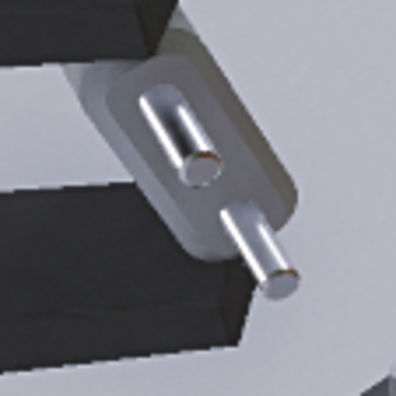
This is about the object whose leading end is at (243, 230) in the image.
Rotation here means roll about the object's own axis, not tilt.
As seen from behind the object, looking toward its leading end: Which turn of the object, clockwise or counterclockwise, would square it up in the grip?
counterclockwise

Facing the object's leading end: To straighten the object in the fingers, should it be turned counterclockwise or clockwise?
clockwise
